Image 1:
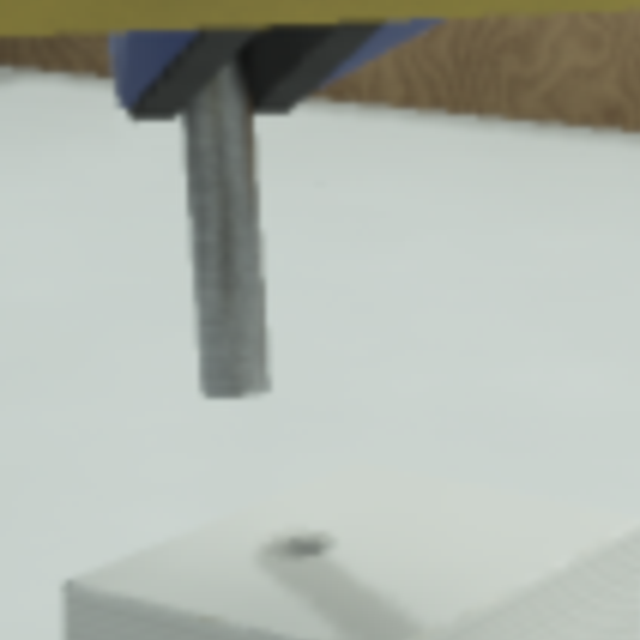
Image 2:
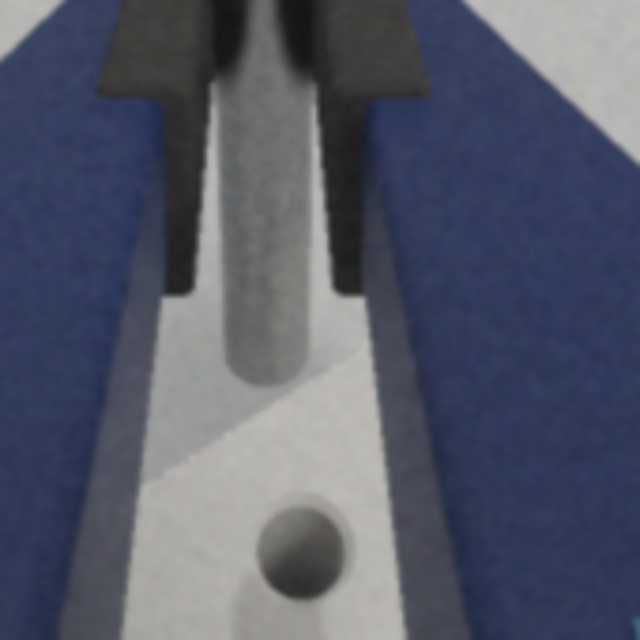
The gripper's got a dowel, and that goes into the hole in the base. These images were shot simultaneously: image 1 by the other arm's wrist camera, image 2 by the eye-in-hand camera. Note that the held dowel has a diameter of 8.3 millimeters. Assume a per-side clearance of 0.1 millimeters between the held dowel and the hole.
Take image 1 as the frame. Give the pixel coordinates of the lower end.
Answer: (236, 392)
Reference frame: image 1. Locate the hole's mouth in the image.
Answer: (293, 543)
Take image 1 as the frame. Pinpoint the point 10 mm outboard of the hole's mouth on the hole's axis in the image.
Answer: (292, 461)
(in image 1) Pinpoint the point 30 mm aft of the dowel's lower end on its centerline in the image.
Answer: (219, 137)
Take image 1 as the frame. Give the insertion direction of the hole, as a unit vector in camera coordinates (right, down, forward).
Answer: [-0.01, 0.95, 0.31]
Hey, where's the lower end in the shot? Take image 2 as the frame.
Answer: (266, 348)
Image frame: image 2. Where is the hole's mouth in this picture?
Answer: (301, 547)
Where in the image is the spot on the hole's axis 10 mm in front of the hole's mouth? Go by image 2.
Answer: (302, 493)
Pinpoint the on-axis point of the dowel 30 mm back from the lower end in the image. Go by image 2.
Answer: (264, 108)
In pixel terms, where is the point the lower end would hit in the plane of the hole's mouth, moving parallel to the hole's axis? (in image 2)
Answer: (266, 439)
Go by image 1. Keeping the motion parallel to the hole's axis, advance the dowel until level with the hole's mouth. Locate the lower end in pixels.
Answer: (238, 520)
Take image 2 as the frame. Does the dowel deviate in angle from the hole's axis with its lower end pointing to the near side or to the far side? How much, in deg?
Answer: near side, 6 deg
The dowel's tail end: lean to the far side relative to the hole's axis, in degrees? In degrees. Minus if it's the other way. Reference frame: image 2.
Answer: +6
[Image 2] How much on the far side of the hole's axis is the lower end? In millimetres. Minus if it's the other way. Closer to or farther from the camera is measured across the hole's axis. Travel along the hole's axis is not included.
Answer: +10.3
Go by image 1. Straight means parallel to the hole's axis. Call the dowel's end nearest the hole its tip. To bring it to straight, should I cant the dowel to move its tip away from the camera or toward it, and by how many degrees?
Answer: Tip away from the camera, 6°
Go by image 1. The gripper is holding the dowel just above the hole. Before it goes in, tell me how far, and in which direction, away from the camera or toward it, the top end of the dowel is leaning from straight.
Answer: 6 degrees, away from the camera
